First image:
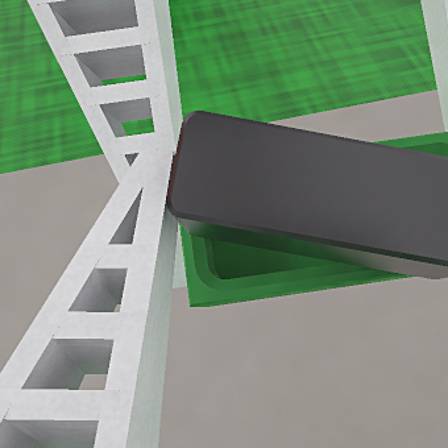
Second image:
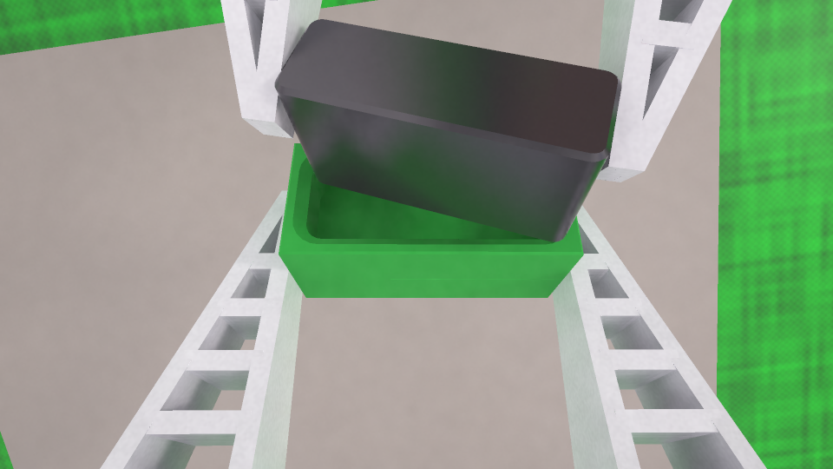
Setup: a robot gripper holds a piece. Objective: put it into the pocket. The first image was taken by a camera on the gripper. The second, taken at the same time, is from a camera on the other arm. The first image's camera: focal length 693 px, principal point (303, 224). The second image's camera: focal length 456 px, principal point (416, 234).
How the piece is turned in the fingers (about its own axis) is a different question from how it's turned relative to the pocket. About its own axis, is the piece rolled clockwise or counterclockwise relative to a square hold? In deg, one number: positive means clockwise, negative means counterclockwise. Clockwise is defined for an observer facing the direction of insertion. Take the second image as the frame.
9
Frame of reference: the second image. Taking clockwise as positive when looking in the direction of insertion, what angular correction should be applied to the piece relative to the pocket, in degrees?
-18°
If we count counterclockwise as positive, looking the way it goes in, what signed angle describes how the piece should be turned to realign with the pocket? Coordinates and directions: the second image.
18°
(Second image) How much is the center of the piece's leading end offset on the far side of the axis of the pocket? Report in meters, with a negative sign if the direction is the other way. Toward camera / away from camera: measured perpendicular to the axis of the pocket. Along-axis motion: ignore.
0.0004
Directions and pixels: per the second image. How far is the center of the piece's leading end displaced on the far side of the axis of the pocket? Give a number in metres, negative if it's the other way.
0.0004
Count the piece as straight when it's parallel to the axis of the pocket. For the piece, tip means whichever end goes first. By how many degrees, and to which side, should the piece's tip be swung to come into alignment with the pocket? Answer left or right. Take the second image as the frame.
4 degrees, left
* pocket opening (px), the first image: (333, 215)
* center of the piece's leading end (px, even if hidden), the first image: (322, 214)
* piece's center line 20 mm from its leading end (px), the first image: (335, 193)
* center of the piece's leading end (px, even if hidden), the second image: (443, 177)
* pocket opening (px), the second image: (430, 194)
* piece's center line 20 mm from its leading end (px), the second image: (443, 95)
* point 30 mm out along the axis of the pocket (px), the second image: (440, 69)
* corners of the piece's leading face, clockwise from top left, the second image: (345, 123), (573, 174), (559, 242), (317, 180)
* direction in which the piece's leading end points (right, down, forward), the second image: [0.06, 0.44, 0.89]
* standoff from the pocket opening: 0.0053 m
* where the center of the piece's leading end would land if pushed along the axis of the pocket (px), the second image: (441, 193)
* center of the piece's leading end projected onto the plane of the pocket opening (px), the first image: (321, 218)
